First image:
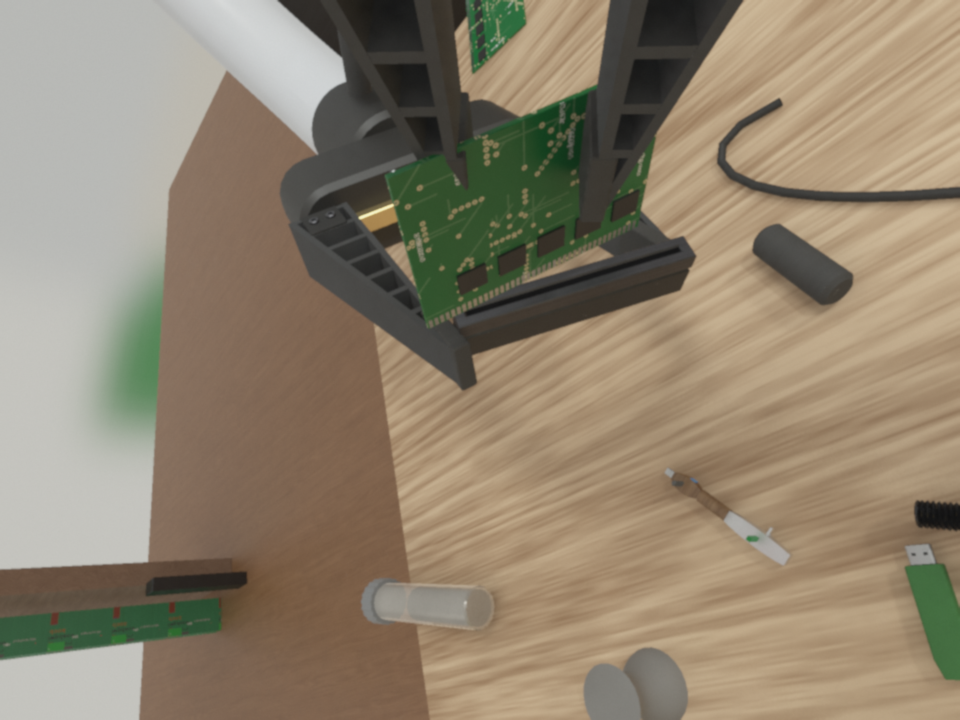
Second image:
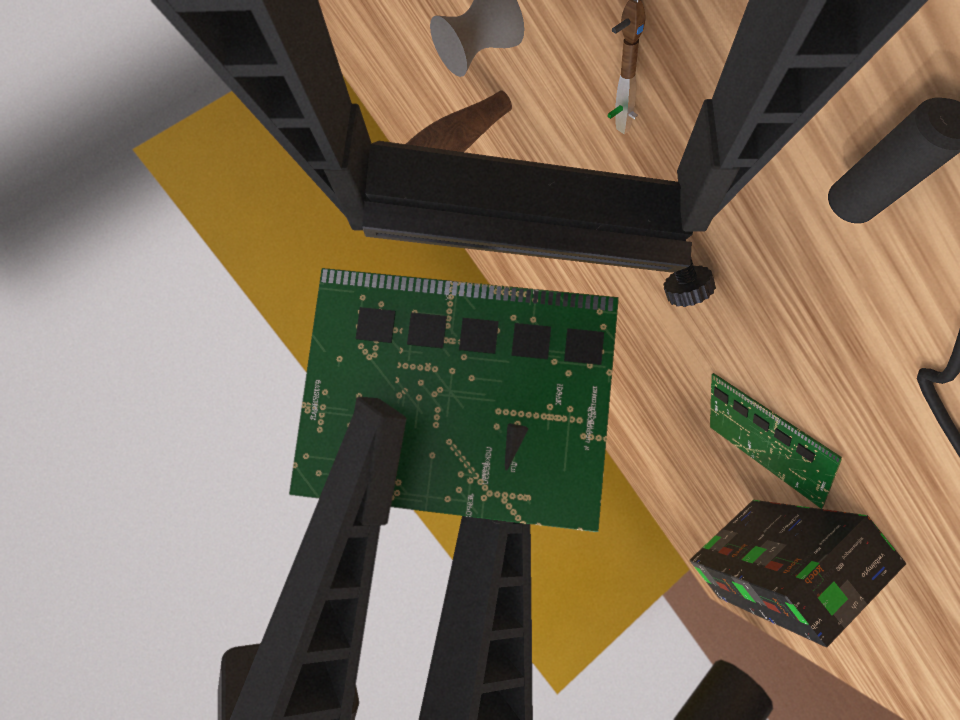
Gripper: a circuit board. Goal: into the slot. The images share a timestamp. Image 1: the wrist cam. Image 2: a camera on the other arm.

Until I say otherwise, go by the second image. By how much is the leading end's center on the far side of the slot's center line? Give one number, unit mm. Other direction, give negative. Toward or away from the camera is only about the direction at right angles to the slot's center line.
-2.1
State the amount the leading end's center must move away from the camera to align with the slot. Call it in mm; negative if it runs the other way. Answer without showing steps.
2.1
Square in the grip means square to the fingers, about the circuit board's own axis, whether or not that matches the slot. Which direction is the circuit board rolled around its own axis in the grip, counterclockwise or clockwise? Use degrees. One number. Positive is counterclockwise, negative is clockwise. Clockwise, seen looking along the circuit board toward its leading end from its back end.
32
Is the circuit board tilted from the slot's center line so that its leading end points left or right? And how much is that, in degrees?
1° right
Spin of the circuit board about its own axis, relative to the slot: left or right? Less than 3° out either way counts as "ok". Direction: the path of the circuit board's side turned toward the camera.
Left
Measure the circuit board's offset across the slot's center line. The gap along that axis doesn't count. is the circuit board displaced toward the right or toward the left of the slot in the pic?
toward the left
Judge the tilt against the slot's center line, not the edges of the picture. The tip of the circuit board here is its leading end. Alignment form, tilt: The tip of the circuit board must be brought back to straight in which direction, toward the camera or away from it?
The tip must be brought back 4° toward the camera.
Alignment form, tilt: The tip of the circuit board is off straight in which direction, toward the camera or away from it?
The tip is off straight by 4° away from the camera.
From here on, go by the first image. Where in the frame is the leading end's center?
(536, 274)
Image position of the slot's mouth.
(575, 279)
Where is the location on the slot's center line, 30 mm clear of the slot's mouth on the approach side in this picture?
(587, 221)
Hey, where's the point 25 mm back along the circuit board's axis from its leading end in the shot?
(536, 220)
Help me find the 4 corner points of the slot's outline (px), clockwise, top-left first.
(468, 309), (676, 246), (679, 251), (470, 314)
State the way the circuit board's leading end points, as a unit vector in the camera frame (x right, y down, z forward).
[0.08, 0.52, 0.85]
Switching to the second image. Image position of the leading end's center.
(468, 282)
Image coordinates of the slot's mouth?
(527, 252)
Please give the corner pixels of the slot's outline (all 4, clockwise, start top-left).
(382, 233), (666, 267), (662, 268), (382, 235)
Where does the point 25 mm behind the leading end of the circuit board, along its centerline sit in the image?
(457, 373)
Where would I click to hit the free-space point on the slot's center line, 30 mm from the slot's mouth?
(518, 360)
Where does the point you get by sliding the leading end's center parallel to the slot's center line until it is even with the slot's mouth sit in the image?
(471, 245)
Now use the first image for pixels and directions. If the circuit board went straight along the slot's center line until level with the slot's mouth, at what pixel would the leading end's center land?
(534, 292)
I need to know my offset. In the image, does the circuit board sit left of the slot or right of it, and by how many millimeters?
Left of it, 13.6 mm
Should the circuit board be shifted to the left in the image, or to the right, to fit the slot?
It should be shifted to the right.
